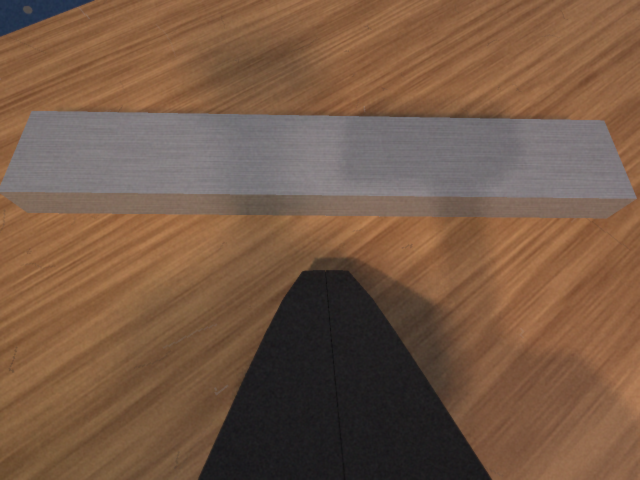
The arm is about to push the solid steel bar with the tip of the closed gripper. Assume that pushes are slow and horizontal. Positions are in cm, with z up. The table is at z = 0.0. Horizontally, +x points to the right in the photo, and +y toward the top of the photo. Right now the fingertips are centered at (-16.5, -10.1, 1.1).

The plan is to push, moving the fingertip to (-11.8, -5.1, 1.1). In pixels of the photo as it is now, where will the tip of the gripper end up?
(440, 160)

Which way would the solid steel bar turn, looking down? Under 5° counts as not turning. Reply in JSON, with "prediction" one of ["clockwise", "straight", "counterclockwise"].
{"prediction": "counterclockwise"}
